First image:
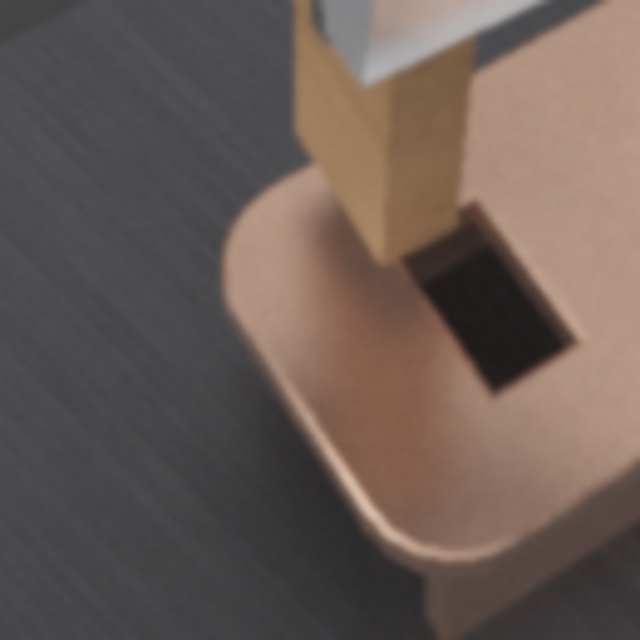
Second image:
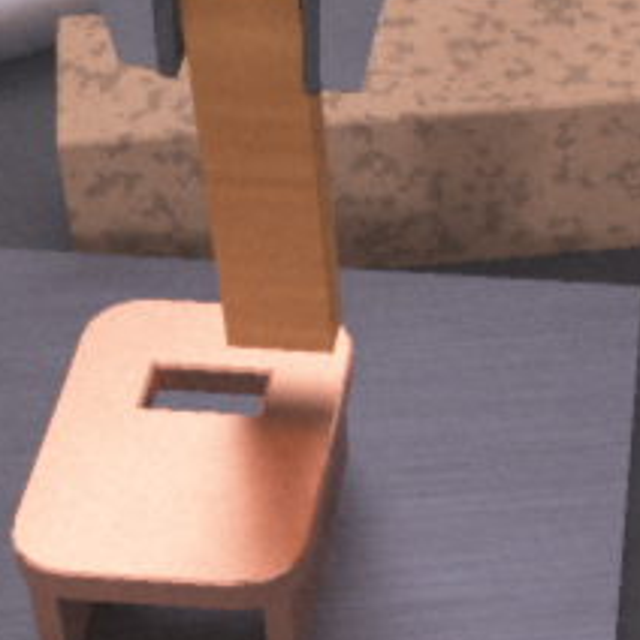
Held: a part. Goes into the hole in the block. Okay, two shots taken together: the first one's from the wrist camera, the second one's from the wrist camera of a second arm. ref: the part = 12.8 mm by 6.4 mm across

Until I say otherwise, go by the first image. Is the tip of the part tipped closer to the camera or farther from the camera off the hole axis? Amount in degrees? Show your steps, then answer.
Tip at (375, 179)
10 mm back along its center line: (378, 113)
If it were straight, that would be at (375, 112)
The difference has a component of 0.6 px closer to the camera
At about 12.33 px/mm, that's 0.6 / 12.33 = 0.0 mm
Its top leans asin(0.0 / 10) = 0° that way
Answer: 0 degrees

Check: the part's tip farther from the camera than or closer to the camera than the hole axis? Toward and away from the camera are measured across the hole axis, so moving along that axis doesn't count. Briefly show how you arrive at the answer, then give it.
The first image: tip at (375, 179), hole at (484, 291)
The second image: tip at (285, 333), hole at (205, 388)
Let g be the gap along the axis, d the offset away from the first image's camera, and s the offset to the right in the first image
s ≈ -8.4 mm
In the first image it looks 7.7 mm out along the axis: 0.43 g + 0.9 d + 0.04 s = 7.7
In the second image it looks 5.5 mm out along the axis: 0.76 g - 0.5 d - 0.42 s = 5.5
Solving: g = 6.4 mm, d = 5.9 mm
Answer: Farther

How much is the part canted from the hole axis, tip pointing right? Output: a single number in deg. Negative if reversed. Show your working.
Tip at (375, 179)
10 mm back along its center line: (378, 113)
If it were straight, that would be at (375, 112)
The difference has a component of 3.4 px right
At about 14.1 px/mm, that's 3.4 / 14.1 = 0.2 mm
Its top leans asin(0.2 / 10) = 1° that way, so its tip points left
Answer: -1
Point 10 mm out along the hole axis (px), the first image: (488, 230)
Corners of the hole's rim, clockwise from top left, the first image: (390, 245), (476, 195), (580, 338), (493, 391)
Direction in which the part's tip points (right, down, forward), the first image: [-0.08, 0.57, 0.82]
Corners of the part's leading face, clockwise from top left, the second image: (238, 312), (342, 319), (332, 354), (227, 346)
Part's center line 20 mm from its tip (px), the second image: (270, 200)
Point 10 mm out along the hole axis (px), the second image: (197, 324)
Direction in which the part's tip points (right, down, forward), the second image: [0.00, 0.73, 0.68]
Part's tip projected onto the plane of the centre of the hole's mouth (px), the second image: (288, 373)
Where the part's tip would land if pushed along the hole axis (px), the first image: (376, 218)
